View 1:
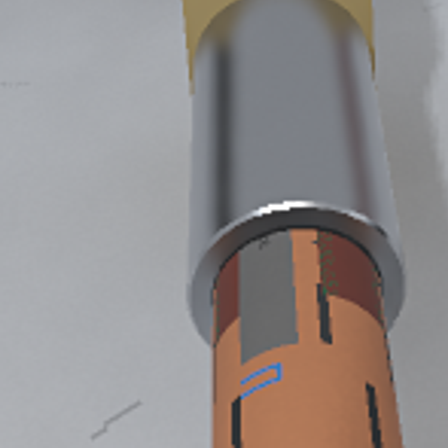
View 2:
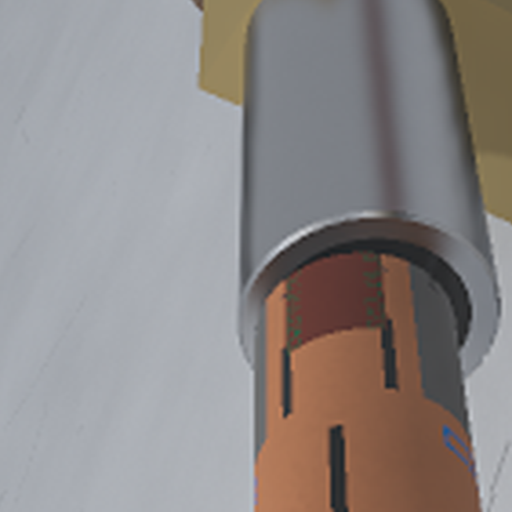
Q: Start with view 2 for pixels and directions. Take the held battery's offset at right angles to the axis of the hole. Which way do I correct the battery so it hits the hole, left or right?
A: right
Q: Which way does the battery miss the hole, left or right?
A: left
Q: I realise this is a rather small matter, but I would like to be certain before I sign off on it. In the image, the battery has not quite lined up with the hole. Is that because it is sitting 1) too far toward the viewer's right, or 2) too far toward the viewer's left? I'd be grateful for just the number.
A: 2
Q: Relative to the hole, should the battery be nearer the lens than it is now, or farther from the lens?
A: Farther
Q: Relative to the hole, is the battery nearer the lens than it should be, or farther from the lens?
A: Nearer
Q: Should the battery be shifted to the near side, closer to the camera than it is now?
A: No
